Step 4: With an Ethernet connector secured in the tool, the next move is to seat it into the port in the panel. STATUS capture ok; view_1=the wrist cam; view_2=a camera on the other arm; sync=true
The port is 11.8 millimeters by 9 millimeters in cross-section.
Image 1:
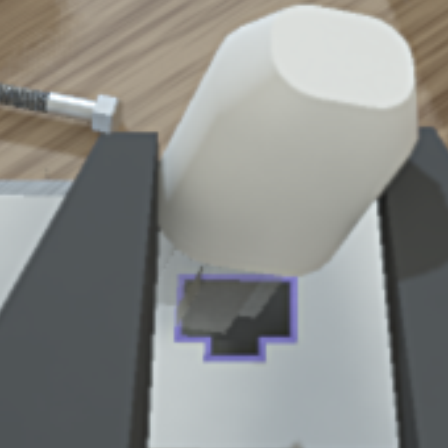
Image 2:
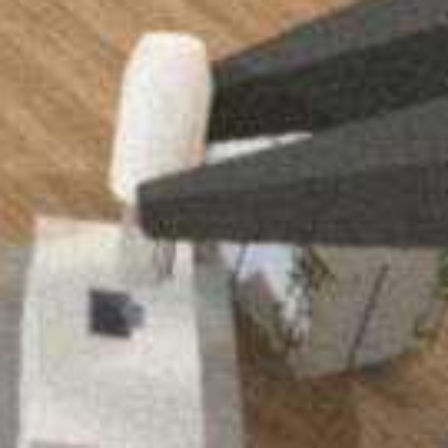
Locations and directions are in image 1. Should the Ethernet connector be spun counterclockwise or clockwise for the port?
Clockwise
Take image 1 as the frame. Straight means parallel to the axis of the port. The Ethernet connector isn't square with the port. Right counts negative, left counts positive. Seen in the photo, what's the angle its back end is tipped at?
-21°
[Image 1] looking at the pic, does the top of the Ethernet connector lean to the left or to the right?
right
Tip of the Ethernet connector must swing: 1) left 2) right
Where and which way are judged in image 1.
2
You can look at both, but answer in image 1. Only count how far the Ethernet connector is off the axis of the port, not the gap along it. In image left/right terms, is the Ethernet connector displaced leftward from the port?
Yes
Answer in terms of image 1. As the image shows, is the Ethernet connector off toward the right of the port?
No
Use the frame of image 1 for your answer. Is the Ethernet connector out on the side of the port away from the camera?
No
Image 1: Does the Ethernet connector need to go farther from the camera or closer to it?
Farther from the camera, by 2.3 mm.
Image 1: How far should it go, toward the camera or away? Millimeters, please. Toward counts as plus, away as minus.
-2.3 mm
